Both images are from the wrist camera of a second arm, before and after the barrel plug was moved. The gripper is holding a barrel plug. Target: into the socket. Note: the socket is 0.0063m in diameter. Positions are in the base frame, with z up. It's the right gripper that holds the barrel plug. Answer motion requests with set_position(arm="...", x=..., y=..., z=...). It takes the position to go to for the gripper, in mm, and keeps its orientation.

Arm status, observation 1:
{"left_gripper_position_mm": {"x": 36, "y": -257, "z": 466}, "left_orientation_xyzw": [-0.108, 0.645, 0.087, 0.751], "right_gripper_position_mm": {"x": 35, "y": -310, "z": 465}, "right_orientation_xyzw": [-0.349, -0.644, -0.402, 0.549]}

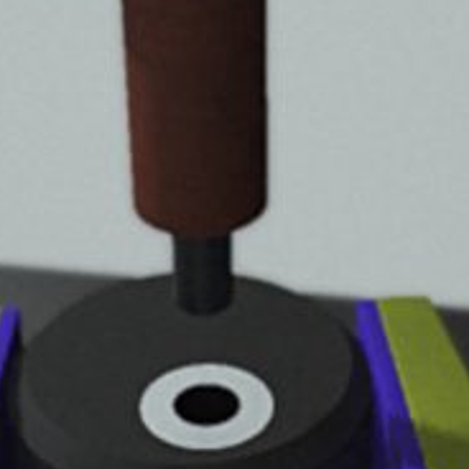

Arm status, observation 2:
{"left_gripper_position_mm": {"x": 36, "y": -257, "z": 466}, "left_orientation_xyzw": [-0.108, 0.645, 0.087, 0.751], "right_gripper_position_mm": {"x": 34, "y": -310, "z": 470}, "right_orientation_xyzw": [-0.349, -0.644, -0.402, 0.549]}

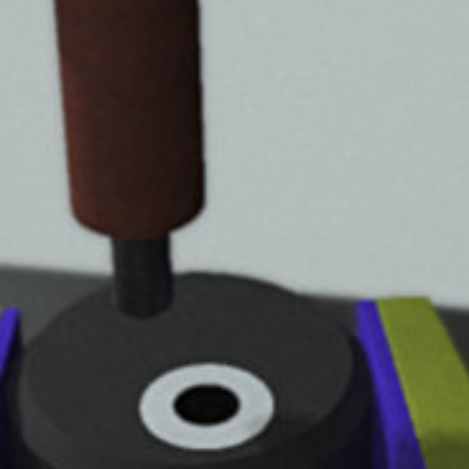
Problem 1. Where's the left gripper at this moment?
{"x": 36, "y": -257, "z": 466}
